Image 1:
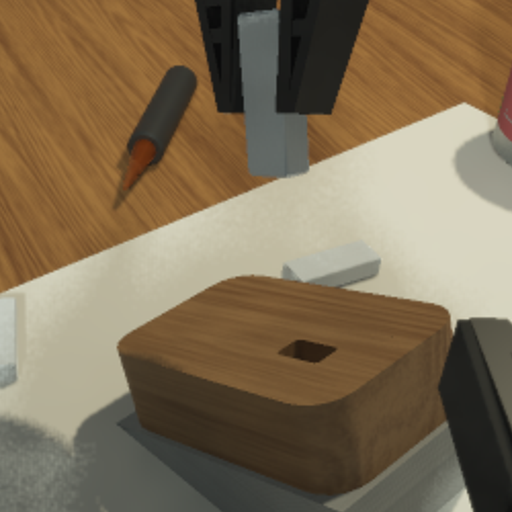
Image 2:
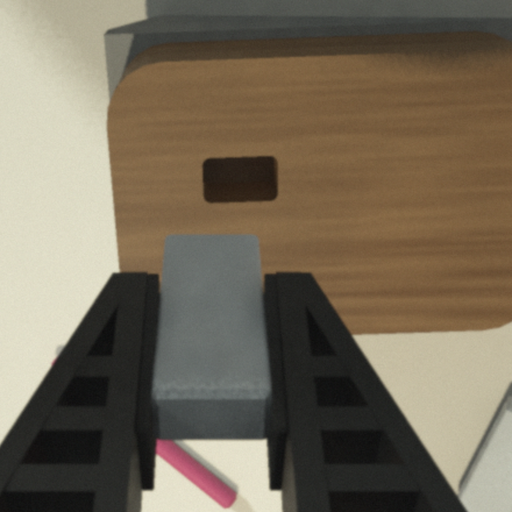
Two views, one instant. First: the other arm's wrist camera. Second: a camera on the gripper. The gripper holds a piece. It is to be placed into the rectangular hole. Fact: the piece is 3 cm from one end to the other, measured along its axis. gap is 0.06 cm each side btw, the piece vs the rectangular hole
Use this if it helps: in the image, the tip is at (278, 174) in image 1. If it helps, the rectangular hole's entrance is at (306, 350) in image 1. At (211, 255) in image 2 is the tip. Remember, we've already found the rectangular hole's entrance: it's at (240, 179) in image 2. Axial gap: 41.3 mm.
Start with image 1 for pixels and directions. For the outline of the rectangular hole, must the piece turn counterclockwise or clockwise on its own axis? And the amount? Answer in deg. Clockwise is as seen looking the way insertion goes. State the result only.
2° counterclockwise
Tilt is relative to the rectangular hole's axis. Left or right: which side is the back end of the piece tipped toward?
Right
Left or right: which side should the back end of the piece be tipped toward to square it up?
Left
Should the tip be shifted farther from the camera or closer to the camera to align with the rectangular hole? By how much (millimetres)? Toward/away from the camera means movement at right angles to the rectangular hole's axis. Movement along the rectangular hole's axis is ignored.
5.3 mm farther
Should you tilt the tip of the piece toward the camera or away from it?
away
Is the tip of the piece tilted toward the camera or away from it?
toward
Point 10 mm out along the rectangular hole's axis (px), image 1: (298, 310)
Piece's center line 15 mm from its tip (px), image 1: (273, 94)
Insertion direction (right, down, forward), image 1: [0.24, 0.86, 0.45]
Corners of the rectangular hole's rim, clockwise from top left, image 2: (201, 158), (277, 155), (278, 201), (203, 203)
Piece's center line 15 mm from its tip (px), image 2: (211, 327)
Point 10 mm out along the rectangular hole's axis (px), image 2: (242, 197)
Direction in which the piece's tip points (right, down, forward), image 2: [0.00, -0.60, 0.80]
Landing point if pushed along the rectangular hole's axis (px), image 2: (210, 165)
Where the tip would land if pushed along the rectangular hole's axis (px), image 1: (315, 360)
